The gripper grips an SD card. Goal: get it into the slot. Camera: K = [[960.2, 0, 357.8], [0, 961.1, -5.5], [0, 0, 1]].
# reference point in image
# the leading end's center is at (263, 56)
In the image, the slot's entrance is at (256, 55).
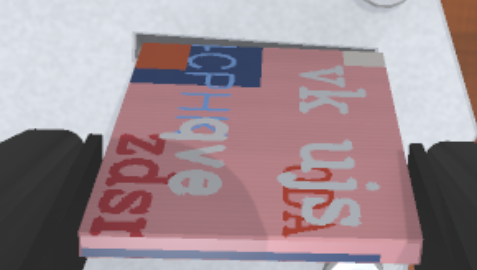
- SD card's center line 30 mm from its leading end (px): (253, 233)
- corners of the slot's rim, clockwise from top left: (135, 34), (375, 50), (372, 74), (134, 59)
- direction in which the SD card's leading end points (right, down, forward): [-0.07, -0.37, 0.93]
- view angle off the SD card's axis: 25°
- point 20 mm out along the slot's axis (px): (251, 129)
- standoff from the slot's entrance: 1.9 mm
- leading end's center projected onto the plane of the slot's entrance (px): (264, 50)

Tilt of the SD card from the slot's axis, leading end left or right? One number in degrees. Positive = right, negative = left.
0

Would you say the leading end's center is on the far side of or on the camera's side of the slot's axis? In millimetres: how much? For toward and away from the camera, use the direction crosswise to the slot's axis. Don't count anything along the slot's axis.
camera's side, 0.5 mm

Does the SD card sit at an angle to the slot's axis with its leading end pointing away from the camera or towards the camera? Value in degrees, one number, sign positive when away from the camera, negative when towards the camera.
-7

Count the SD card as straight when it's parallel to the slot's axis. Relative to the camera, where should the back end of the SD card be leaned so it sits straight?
Toward the camera

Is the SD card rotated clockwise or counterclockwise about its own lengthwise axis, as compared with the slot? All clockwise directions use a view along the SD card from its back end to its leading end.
counterclockwise

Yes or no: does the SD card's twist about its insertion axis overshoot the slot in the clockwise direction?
No
